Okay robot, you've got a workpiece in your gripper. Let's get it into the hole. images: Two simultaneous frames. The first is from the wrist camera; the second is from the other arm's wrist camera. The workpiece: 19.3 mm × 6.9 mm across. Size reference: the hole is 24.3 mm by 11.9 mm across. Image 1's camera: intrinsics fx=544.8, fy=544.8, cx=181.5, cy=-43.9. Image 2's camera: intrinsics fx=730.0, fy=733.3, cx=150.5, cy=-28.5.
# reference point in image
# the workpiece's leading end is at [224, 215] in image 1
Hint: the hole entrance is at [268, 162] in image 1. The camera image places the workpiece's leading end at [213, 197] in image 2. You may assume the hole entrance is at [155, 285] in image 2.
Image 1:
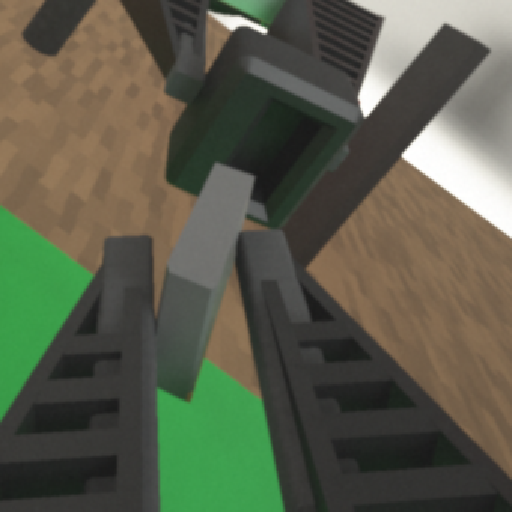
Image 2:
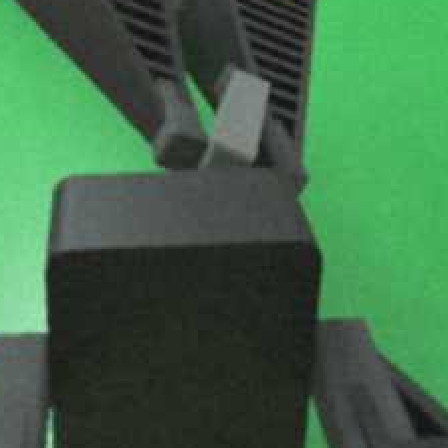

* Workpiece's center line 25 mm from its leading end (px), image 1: [179, 331]
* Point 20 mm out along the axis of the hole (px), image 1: [279, 241]
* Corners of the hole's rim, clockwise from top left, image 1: [273, 107], [324, 131], [264, 212], [216, 190]
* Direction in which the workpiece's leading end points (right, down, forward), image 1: [0.31, -0.17, 0.94]
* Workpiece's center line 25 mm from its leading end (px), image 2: [234, 117]
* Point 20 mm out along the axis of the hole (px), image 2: [146, 195]
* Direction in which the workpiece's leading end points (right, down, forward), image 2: [-0.24, 0.33, -0.91]
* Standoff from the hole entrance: 19.3 mm
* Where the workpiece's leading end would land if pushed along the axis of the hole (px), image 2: [234, 284]
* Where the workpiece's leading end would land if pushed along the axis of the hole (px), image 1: [222, 142]
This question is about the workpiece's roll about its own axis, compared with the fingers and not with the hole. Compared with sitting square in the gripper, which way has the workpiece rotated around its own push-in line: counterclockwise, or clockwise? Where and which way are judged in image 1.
It has rotated clockwise, by 10 degrees.
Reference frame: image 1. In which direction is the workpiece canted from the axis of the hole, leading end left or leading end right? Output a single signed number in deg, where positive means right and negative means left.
14
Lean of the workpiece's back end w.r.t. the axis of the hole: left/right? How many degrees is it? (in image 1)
Left, 14°
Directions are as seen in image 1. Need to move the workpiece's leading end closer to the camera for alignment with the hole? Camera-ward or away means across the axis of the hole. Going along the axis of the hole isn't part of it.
No
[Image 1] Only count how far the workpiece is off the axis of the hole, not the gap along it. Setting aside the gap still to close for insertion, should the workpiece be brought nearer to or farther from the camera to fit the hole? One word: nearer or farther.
farther
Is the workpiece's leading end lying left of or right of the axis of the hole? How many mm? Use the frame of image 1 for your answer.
Left, 9.2 mm
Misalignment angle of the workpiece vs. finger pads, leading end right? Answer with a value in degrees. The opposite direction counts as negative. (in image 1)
22
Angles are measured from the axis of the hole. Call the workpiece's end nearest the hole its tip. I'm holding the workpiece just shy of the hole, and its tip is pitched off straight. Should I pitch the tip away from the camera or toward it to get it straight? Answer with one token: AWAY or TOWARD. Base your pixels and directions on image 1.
TOWARD
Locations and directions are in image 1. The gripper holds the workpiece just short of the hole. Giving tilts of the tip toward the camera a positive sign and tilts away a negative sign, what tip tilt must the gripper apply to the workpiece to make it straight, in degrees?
+11°
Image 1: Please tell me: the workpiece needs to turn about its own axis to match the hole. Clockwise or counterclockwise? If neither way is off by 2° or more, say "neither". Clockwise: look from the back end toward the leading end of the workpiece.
Clockwise
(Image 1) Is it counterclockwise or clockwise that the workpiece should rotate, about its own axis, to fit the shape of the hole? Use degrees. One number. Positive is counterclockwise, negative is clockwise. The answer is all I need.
-18
